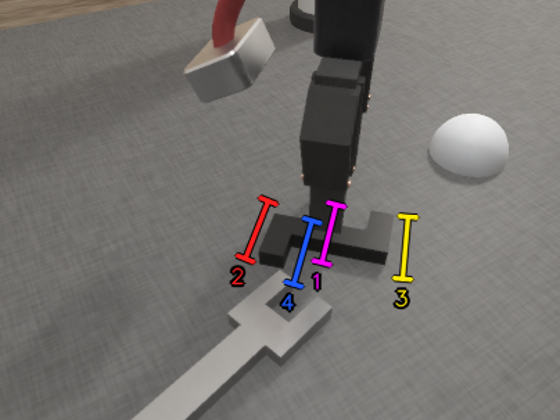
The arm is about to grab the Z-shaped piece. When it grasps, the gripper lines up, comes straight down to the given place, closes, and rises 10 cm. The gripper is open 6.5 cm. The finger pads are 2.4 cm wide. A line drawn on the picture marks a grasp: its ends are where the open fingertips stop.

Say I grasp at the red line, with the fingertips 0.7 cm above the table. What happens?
It slips out as the fingers close.
